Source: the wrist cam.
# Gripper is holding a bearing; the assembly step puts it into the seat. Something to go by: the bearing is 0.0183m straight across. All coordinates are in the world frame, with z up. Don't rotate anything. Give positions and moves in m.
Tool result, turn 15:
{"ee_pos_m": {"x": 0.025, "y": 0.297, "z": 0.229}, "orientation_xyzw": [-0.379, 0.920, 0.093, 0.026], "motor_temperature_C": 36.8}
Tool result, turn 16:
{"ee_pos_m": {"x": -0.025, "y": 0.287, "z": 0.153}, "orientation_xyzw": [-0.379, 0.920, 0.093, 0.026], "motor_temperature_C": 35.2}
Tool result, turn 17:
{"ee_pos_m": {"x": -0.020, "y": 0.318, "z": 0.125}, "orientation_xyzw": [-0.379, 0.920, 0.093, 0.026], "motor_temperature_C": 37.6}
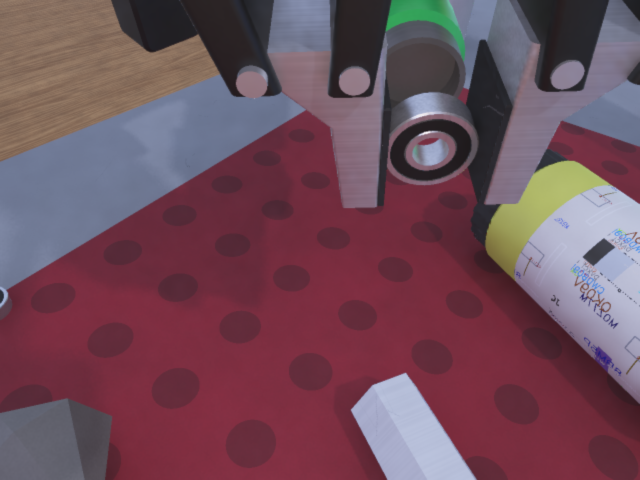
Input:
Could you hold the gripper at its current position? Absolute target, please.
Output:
{"x": -0.020, "y": 0.318, "z": 0.125}
